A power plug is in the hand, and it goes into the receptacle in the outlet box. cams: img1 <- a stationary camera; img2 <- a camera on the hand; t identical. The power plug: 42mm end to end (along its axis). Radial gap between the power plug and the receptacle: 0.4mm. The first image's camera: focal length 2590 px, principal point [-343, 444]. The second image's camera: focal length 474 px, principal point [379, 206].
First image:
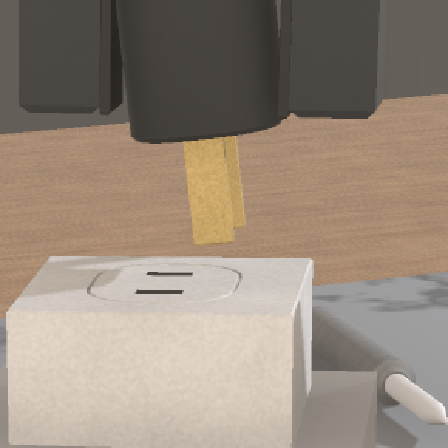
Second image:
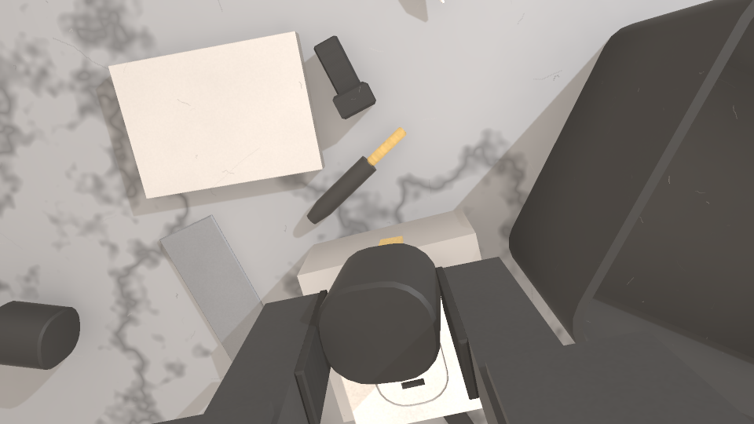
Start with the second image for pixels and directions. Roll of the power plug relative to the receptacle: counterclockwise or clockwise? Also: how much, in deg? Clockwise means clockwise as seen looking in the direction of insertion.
2.4 deg clockwise

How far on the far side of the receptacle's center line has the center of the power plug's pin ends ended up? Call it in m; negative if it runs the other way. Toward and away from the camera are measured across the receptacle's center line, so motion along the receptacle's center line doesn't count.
-0.034

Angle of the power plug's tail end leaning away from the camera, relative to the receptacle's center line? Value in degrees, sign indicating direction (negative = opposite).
0.9

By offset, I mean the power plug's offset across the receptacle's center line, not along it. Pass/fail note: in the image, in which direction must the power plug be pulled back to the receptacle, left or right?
Right

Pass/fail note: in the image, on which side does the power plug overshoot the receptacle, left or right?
Left

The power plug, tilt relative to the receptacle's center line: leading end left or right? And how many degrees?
6.0 deg right

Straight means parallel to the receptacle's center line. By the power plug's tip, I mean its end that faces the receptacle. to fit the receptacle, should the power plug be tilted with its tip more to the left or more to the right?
left

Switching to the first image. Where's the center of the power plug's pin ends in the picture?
[220, 236]

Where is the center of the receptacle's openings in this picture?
[164, 282]

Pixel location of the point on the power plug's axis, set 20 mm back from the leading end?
[207, 116]

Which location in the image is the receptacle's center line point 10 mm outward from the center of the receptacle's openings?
[164, 218]

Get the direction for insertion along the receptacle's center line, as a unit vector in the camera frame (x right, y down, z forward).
[0.06, 0.96, 0.27]

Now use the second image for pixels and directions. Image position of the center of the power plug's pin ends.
[396, 260]

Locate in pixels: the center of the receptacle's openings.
[408, 365]

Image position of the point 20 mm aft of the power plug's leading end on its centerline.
[389, 290]

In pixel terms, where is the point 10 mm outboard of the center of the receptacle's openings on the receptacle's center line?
[409, 385]

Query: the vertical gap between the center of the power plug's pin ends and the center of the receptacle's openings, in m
0.000

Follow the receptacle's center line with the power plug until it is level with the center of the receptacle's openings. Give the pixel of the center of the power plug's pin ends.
[396, 260]

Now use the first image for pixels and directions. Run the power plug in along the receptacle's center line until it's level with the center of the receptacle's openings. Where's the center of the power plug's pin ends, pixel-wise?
[220, 238]

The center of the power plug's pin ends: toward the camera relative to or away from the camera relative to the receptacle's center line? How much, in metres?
0.033 m away

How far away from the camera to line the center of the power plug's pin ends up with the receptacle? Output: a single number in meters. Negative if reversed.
-0.033

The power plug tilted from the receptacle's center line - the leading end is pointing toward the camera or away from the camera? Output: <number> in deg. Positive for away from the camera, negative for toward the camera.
-1.0

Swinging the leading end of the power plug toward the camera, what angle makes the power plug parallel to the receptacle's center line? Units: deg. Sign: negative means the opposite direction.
-1.0

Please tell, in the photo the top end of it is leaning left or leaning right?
left

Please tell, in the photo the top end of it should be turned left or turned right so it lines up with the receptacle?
right
